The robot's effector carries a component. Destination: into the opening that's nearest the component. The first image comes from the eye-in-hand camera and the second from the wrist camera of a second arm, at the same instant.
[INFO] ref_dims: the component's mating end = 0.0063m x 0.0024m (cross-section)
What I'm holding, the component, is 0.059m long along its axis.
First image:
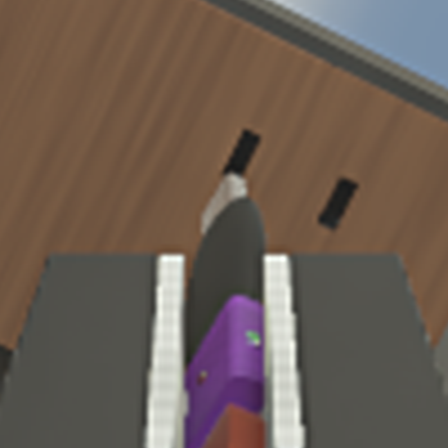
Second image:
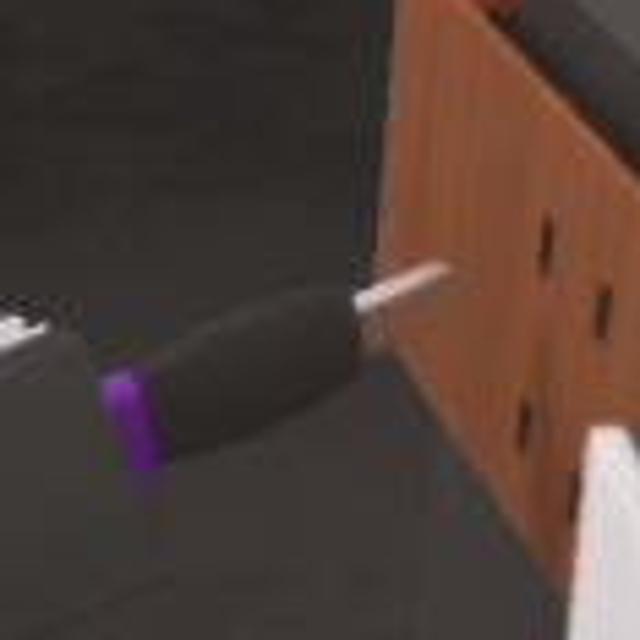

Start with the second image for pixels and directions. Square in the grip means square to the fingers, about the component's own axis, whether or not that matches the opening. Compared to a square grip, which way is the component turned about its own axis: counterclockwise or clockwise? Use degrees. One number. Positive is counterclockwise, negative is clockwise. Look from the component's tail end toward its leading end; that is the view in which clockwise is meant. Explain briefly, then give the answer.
Across its leading end, its midline runs from (448, 267) to (451, 308)
Square in the fingers, that would run from (442, 263) to (457, 311)
So it's rolled about 27° clockwise
So: -27

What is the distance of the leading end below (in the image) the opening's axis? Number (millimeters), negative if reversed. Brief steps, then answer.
Leading end at (450, 287), opening at (546, 247)
Gap along the axis ≈ 10.0 mm
Pushed straight in, it lands at (542, 274)
Its miss has a component of 26.1 px down in the image
Scale that way ≈ 10.04 px/mm
Offset = 26.1 / 10.04 = 2.6 mm
So: 2.6

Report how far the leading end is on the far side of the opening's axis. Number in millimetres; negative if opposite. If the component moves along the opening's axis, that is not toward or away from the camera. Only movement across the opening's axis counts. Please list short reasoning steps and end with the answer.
Leading end at (450, 287), opening at (546, 247)
Gap along the axis ≈ 10.0 mm
Pushed straight in, it lands at (542, 274)
Its miss has a component of 7.4 px farther from the camera
Scale that way ≈ 4.11 px/mm
Offset = 7.4 / 4.11 = 1.8 mm
So: 1.8

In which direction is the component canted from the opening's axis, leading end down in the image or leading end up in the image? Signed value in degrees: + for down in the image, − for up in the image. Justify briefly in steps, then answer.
Leading end at (450, 287)
30 mm back along its center line: (181, 403)
If it were straight, that would be at (159, 330)
The difference has a component of 75.2 px down in the image
At about 10.39 px/mm, that's 75.2 / 10.39 = 7.2 mm
Its tail end leans asin(7.2 / 30) = 14° that way, so its leading end points up in the image
So: -14

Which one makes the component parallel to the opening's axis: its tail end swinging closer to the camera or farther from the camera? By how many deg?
Farther, 2°

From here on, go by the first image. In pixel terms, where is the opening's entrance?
(241, 156)

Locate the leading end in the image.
(224, 195)

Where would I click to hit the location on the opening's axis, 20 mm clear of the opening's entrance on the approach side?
(231, 186)

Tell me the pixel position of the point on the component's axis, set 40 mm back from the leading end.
(224, 377)

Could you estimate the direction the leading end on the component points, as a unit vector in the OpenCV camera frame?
[0.00, -0.43, 0.90]

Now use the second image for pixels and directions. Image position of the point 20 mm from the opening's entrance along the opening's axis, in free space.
(356, 274)

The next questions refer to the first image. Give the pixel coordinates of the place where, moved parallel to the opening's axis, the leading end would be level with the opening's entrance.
(229, 179)

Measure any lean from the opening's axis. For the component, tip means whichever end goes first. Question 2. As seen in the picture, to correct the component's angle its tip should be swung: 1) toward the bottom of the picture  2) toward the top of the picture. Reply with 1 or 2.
1

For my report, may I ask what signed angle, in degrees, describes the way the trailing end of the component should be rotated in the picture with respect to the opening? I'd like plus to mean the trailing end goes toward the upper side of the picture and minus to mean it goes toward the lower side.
+14°

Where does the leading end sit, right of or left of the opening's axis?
Left

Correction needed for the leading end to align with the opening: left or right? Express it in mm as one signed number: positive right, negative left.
1.4
